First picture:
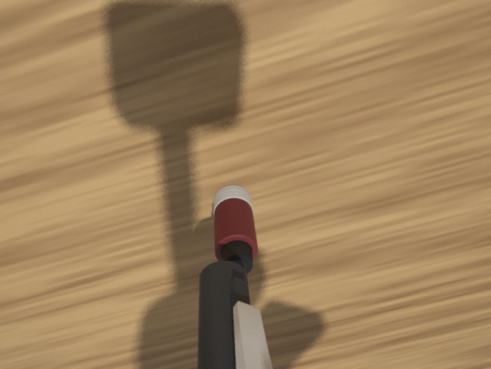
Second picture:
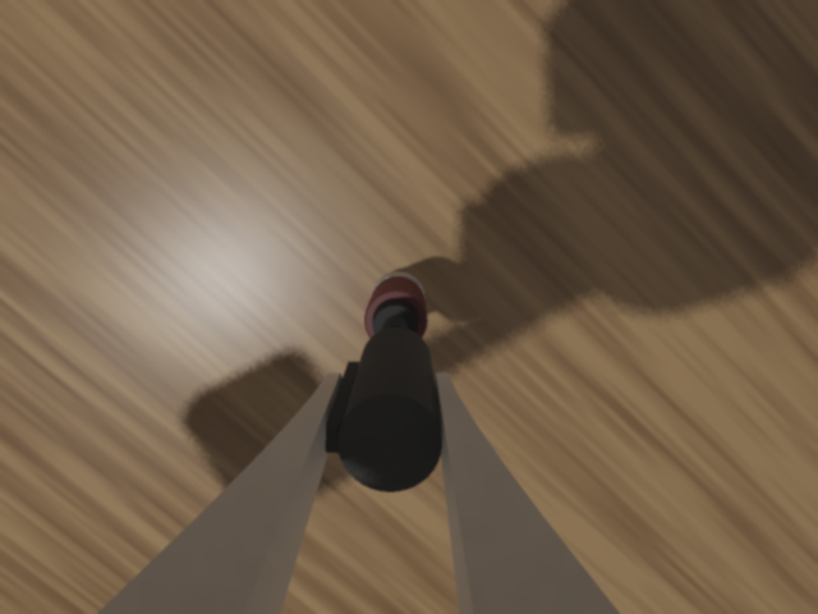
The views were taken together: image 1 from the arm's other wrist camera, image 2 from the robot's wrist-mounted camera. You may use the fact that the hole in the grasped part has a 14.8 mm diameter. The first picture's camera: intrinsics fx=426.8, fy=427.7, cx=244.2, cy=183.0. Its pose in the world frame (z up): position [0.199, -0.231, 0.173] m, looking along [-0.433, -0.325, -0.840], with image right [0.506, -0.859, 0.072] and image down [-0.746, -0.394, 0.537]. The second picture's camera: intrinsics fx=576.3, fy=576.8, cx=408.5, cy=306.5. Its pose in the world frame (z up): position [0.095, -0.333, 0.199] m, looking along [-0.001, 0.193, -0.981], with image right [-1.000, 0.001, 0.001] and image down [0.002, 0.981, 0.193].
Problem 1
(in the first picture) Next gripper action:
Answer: Move the grasped part 5.9 mm right and 3.2 mm to the far side. Then push it straight on.
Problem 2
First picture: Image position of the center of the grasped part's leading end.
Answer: (223, 278)
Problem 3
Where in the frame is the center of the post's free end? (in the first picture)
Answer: (238, 275)
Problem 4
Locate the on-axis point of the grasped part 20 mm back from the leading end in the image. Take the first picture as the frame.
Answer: (225, 320)
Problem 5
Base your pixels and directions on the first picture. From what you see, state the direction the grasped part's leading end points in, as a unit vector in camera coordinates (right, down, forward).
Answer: [-0.07, -0.54, 0.84]
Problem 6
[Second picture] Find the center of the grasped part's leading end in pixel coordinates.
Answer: (396, 361)
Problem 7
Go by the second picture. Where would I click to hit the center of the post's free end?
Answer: (394, 332)
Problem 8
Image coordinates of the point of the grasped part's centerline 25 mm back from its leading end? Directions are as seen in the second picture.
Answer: (393, 394)
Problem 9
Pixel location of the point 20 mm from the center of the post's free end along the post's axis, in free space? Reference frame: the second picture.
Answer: (392, 352)
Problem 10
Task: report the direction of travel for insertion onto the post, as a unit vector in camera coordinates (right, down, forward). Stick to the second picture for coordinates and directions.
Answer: [0.00, -0.19, 0.98]
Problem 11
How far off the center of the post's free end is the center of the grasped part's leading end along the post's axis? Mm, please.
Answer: 4.0 mm
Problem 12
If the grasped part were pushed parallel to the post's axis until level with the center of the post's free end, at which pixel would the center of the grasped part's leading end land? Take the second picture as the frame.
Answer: (396, 356)
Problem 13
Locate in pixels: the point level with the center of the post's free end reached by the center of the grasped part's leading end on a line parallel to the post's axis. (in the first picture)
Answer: (223, 270)
